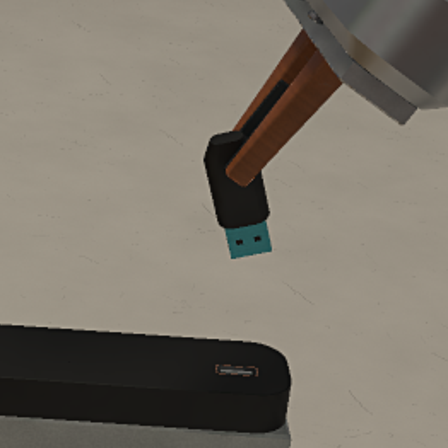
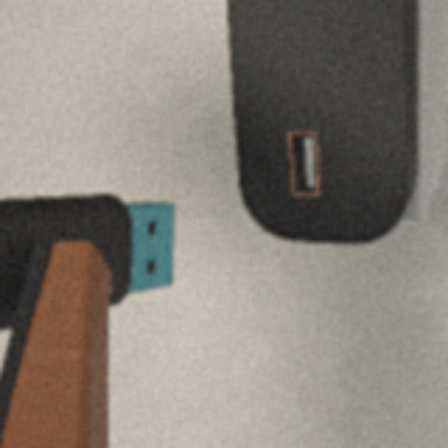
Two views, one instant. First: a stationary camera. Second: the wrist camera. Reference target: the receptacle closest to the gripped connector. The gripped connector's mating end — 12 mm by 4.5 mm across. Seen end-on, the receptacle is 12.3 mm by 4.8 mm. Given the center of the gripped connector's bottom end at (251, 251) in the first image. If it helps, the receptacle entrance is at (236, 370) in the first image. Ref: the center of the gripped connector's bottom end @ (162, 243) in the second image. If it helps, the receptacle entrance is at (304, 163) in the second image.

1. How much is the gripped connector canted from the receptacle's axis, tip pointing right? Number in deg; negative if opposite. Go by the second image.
11

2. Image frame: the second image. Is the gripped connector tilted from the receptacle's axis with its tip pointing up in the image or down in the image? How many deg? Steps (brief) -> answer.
Tip at (162, 243)
30 mm back along its center line: (13, 263)
If it were straight, that would be at (59, 344)
The difference has a component of 73.0 px up in the image
At about 7.95 px/mm, that's 73.0 / 7.95 = 9.2 mm
Its back end leans asin(9.2 / 30) = 18° that way, so its tip points down in the image
=> down, 18 deg

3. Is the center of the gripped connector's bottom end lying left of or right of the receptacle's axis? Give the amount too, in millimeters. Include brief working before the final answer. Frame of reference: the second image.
Tip at (162, 243), receptacle at (304, 163)
Gap along the axis ≈ 44.7 mm
Pushed straight in, it lands at (260, 153)
Its miss has a component of 43.5 px left
Scale that way ≈ 4.95 px/mm
Offset = 43.5 / 4.95 = 8.8 mm
=> left, 8.8 mm

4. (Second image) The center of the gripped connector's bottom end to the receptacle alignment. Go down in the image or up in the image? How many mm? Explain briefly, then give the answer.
Tip at (162, 243), receptacle at (304, 163)
Gap along the axis ≈ 44.7 mm
Pushed straight in, it lands at (260, 153)
Its miss has a component of 10.2 px up in the image
Scale that way ≈ 4.99 px/mm
Offset = 10.2 / 4.99 = 2.0 mm
=> down, 2.0 mm
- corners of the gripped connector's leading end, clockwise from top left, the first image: (230, 250), (270, 242), (272, 251), (231, 259)
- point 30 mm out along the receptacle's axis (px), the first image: (248, 283)
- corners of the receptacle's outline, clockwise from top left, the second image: (290, 132), (315, 133), (317, 194), (294, 193)
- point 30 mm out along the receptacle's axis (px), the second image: (252, 221)
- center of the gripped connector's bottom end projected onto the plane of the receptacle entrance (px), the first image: (232, 384)
